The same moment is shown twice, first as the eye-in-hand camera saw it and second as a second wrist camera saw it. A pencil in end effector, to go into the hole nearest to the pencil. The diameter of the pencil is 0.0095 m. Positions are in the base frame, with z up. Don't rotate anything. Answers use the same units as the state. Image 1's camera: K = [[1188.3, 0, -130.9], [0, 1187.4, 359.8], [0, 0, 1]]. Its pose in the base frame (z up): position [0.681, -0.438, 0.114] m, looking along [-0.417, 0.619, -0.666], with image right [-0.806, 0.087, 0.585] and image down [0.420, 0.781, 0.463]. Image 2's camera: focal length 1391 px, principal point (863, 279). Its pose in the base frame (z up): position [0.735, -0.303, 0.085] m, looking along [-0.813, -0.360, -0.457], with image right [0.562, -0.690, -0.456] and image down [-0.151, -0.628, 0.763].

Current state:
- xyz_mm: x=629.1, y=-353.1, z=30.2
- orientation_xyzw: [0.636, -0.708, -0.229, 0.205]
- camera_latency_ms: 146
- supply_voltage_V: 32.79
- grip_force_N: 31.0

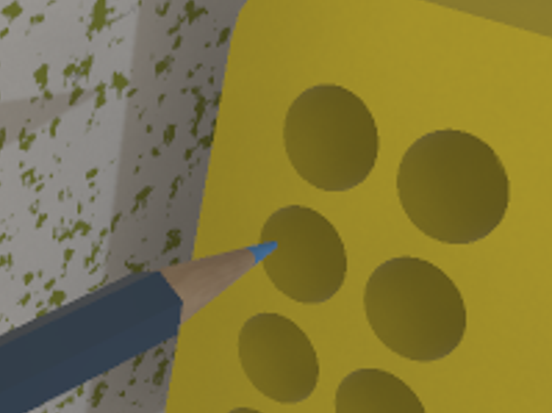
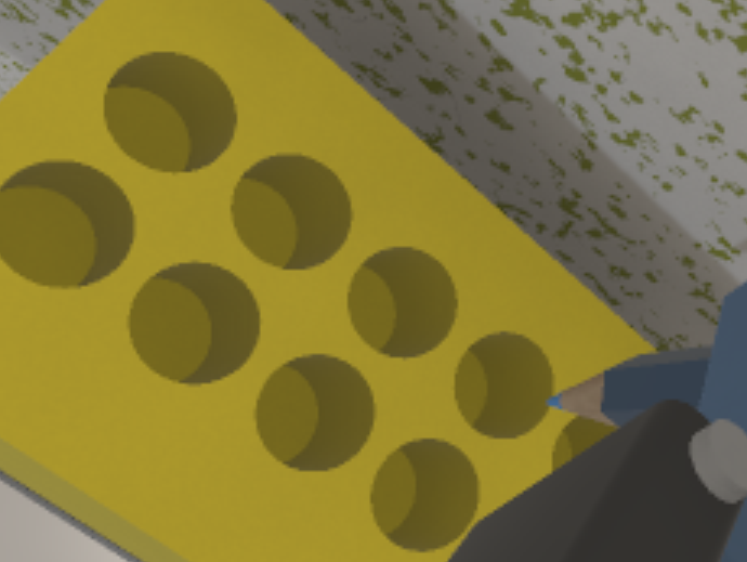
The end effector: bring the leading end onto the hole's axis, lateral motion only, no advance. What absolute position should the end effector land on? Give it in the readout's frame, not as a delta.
x=629.5, y=-349.3, z=30.3

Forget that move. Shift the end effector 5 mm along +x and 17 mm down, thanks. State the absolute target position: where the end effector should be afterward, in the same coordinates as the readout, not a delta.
x=634.1, y=-353.1, z=13.2
